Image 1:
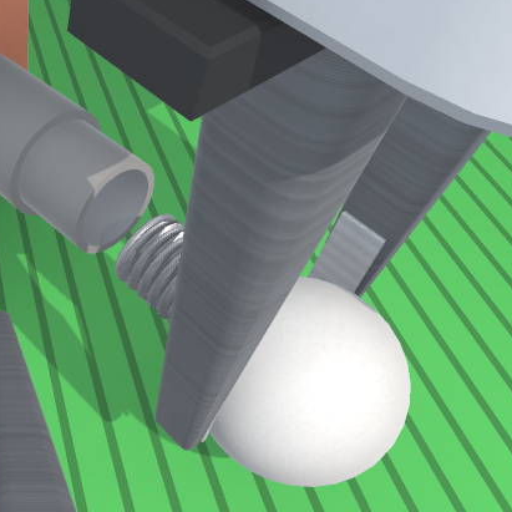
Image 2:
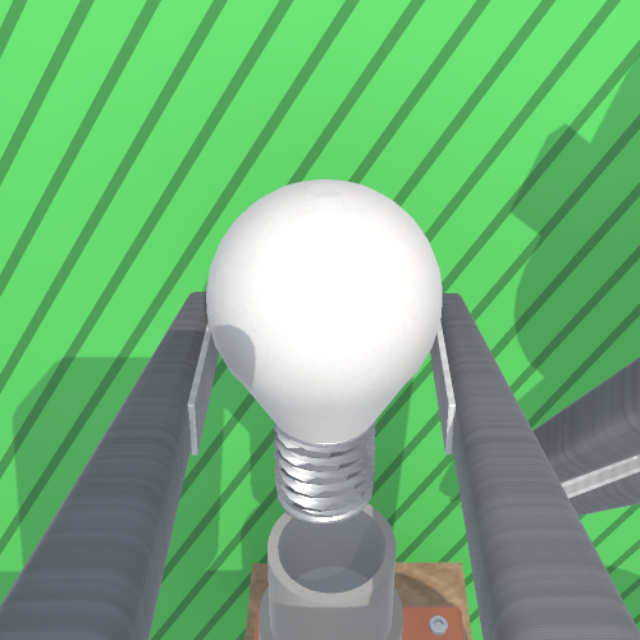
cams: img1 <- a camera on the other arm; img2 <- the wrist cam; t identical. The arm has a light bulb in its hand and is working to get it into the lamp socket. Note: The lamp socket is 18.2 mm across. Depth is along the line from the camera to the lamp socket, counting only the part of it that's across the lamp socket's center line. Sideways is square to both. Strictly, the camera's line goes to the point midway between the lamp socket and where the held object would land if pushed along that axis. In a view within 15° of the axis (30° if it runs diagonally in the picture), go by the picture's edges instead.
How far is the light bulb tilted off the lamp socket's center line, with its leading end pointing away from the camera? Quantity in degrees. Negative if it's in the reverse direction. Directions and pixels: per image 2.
-5.8
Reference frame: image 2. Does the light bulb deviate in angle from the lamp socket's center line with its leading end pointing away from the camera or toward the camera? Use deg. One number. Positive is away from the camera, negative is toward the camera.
-5.8
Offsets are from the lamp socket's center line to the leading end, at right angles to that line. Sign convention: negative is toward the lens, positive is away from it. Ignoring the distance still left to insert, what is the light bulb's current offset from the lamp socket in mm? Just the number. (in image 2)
5
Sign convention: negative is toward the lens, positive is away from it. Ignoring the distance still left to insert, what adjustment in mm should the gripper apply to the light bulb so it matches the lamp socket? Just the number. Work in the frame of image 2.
-5
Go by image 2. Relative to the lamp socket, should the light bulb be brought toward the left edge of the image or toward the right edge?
It should be brought toward the right edge.
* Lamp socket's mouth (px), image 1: [115, 208]
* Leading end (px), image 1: [143, 244]
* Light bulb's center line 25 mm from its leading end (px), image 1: [238, 328]
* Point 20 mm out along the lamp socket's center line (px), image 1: [190, 264]
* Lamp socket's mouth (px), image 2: [331, 545]
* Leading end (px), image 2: [324, 490]
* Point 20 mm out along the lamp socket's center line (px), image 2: [333, 460]
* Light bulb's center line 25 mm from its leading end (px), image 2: [325, 368]
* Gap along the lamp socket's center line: 7 mm
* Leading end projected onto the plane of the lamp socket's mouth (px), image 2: [324, 519]
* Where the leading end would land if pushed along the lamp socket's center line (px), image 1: [118, 225]
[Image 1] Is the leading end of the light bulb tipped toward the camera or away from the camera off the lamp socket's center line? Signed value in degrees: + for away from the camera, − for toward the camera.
-4.7
